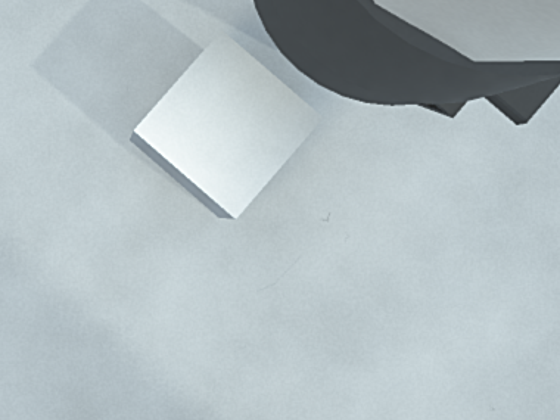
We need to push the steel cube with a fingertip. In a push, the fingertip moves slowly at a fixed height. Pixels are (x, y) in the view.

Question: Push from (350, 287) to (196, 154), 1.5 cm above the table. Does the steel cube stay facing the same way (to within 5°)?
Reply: No.
